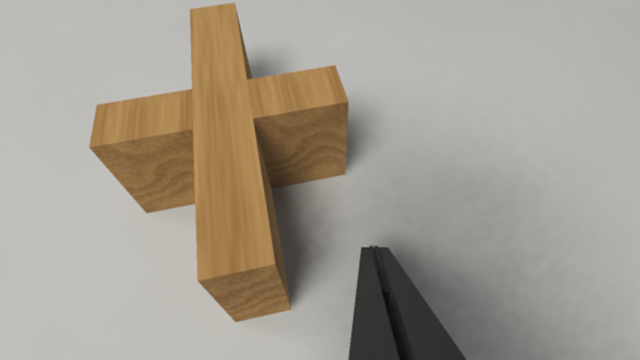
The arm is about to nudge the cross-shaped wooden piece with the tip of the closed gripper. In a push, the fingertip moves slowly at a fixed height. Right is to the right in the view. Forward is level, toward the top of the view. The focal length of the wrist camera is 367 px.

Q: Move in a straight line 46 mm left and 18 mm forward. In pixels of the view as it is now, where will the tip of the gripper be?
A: [200, 203]

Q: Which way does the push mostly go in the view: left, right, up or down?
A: left

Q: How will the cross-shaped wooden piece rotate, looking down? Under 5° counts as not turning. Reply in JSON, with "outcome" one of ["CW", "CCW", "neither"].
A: {"outcome": "CW"}
